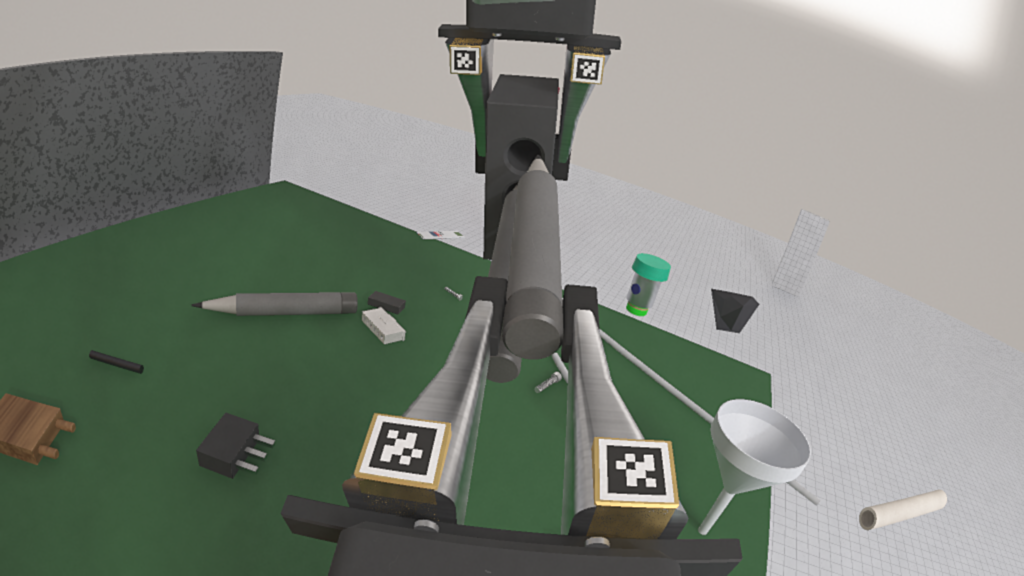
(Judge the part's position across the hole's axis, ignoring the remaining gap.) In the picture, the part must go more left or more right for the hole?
More left
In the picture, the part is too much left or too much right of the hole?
Too much right
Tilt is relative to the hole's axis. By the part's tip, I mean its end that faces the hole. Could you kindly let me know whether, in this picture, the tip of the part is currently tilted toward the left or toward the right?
The tip is tilted toward the left.
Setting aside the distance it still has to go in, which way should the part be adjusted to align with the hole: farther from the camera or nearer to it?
Farther
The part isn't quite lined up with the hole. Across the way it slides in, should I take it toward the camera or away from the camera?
away
